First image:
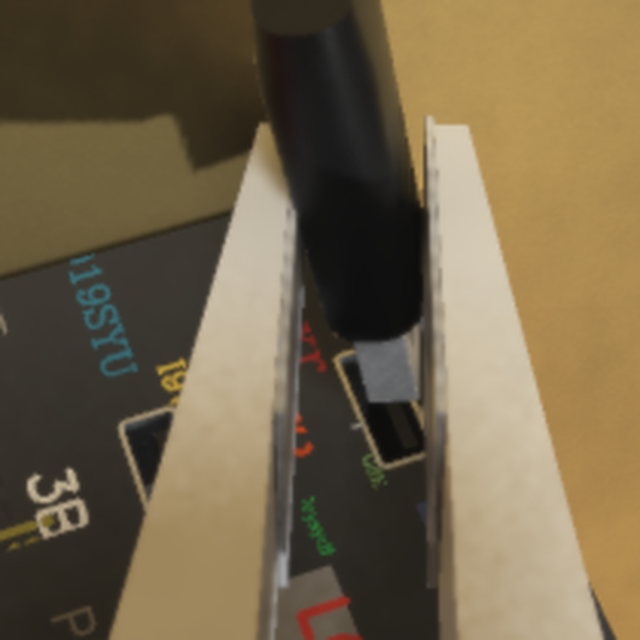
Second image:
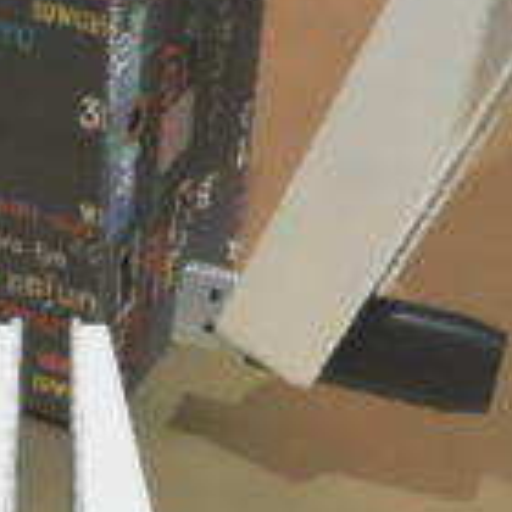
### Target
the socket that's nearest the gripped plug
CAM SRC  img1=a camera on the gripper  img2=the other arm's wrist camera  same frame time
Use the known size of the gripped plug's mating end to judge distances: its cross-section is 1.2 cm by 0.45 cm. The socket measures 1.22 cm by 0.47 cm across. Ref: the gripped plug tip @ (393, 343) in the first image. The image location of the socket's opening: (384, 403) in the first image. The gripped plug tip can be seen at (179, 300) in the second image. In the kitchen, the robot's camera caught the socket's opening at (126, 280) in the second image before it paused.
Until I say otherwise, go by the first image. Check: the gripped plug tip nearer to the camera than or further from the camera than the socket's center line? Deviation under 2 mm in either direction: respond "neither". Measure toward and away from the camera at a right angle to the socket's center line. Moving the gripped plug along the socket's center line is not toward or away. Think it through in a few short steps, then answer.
The first image: tip at (393, 343), socket at (384, 403)
The second image: tip at (179, 300), socket at (126, 280)
Let g be the gap along the axis, d the offset away from the first image's camera, and s the offset to the right in the first image
s ≈ 0.7 mm
In the first image it looks 5.3 mm out along the axis: 0.52 g + 0.85 d = 5.3
In the second image it looks 8.8 mm out along the axis: 0.94 g + 0.08 d - 0.33 s = 8.8
Solving: g = 9.6 mm, d = 0.4 mm
Final answer: neither
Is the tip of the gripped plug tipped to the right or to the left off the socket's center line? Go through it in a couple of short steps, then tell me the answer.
Tip at (393, 343)
30 mm back along its center line: (344, 137)
If it were straight, that would be at (401, 127)
The difference has a component of 57.0 px to the left
At about 13.12 px/mm, that's 57.0 / 13.12 = 4.3 mm
Its rear end leans asin(4.3 / 30) = 8° that way, so its tip points to the right
Final answer: Right
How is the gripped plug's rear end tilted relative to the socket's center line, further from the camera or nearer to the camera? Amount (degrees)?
Nearer, 2 deg
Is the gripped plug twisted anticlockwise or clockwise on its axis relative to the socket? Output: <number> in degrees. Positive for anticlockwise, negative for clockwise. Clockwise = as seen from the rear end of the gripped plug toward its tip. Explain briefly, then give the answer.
Across its tip, its midline runs from (368, 345) to (418, 342)
Matched to the socket, that would run from (370, 353) to (417, 334)
So it's rolled about 21° clockwise
Final answer: -21
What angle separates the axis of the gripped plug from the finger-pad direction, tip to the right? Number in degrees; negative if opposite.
8
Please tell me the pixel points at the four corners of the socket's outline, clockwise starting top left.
(338, 358), (384, 344), (432, 449), (383, 465)
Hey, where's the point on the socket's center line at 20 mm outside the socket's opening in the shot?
(388, 278)
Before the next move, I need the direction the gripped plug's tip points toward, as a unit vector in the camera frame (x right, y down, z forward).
[0.12, 0.59, 0.79]
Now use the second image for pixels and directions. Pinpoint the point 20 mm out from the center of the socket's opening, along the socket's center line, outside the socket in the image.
(243, 316)
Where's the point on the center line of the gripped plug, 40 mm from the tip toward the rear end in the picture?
(436, 359)
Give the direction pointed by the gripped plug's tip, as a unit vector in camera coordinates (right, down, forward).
[-0.94, -0.23, 0.23]
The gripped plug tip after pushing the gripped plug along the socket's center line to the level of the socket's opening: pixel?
(124, 283)
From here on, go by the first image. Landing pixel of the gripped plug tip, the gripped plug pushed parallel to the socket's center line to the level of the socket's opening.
(391, 400)
